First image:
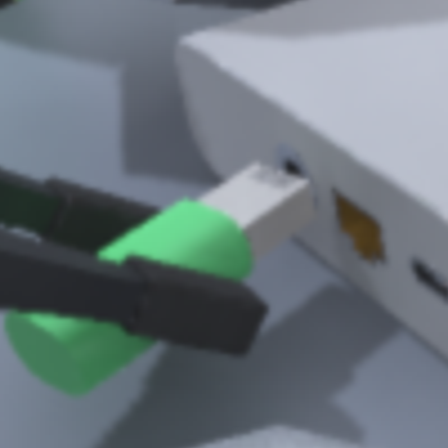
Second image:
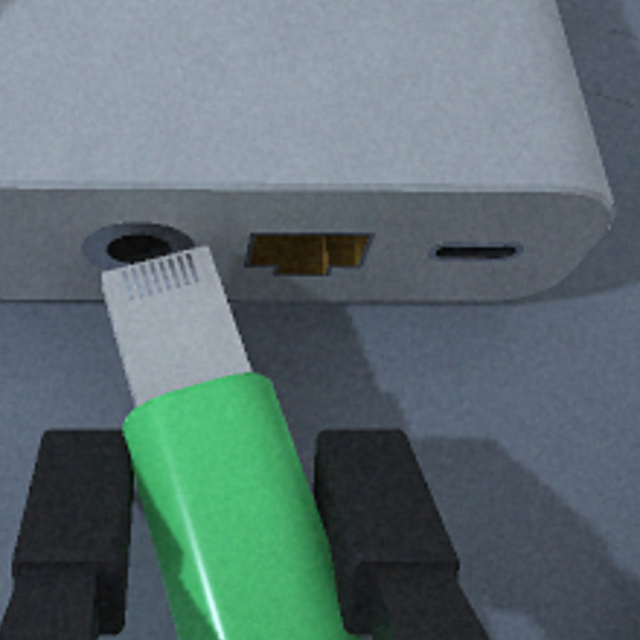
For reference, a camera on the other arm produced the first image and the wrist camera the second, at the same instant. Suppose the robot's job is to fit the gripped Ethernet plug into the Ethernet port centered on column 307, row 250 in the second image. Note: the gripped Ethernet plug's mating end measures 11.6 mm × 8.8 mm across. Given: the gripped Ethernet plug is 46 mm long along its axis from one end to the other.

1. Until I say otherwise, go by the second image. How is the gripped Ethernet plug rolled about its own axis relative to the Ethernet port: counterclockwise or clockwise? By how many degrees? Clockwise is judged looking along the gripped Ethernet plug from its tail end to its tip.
counterclockwise, 1°

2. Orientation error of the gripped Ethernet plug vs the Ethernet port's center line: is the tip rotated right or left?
left

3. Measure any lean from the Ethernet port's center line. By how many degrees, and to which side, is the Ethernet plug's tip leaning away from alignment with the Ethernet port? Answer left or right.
16 degrees, left

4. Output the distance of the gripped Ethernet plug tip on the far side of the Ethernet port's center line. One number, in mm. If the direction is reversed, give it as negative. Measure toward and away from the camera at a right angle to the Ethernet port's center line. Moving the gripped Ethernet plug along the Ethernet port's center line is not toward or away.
-2

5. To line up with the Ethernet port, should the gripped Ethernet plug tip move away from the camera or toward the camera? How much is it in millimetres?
away, 2 mm
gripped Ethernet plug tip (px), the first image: (287, 189)
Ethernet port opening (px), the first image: (359, 226)
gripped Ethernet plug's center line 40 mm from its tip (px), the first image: (79, 331)
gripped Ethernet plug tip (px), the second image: (154, 271)
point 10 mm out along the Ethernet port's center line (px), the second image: (314, 336)
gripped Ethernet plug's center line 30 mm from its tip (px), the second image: (244, 556)
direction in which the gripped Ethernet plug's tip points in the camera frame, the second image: [-0.28, -0.82, 0.49]
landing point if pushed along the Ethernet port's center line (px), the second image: (155, 249)
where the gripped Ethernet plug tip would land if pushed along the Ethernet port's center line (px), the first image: (301, 183)

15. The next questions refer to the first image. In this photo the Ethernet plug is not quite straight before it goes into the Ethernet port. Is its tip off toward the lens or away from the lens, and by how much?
Away from the lens, 13°

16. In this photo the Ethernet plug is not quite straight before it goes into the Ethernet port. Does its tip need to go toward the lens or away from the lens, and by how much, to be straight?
Toward the lens, 13°
